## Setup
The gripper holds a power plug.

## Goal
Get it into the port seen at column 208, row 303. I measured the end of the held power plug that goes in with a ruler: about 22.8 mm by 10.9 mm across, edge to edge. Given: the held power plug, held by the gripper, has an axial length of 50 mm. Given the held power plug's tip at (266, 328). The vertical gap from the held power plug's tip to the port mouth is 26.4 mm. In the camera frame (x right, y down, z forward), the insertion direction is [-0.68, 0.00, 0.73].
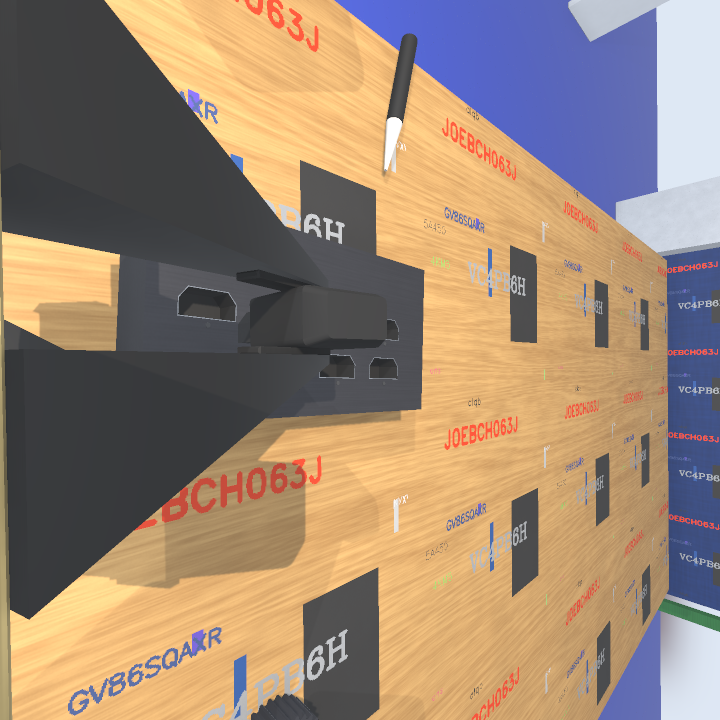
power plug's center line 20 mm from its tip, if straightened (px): (298, 324)
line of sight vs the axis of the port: 25 degrees
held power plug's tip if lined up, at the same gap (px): (240, 295)
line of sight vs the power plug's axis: 31 degrees
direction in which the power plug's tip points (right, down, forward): [-0.67, 0.00, 0.74]
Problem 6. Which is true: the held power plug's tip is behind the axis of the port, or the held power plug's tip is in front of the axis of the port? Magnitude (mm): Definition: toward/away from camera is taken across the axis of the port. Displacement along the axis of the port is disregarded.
7.3 mm behind
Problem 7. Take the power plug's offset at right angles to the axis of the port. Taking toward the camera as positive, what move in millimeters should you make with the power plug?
7.3 mm
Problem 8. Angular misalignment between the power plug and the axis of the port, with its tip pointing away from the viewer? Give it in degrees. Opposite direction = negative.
1
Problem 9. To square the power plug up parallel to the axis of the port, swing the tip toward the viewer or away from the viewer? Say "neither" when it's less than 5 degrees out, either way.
neither
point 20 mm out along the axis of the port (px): (232, 297)
